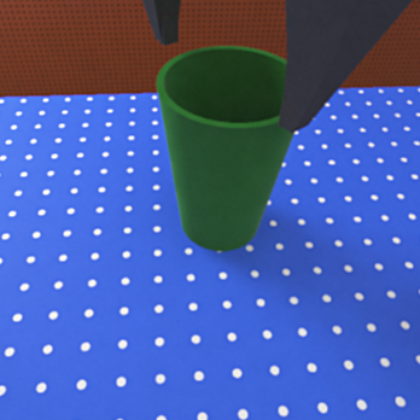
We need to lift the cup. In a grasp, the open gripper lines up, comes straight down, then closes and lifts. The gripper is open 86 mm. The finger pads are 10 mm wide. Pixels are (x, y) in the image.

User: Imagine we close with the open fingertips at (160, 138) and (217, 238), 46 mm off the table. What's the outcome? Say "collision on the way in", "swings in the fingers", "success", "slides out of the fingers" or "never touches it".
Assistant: success
